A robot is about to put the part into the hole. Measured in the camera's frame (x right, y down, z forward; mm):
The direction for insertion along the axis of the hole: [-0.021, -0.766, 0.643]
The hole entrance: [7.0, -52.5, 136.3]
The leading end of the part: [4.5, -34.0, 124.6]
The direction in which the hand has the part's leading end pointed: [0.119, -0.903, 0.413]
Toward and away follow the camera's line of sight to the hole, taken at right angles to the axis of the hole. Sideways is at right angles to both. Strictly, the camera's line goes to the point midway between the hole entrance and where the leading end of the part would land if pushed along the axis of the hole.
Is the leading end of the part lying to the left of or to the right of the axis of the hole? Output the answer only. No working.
Left
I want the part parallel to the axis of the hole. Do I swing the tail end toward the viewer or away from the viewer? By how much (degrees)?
14° toward
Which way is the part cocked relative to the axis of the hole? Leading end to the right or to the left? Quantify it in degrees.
10° right
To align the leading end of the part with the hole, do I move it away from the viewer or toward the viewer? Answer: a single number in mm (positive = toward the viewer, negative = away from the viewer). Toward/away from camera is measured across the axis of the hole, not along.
3
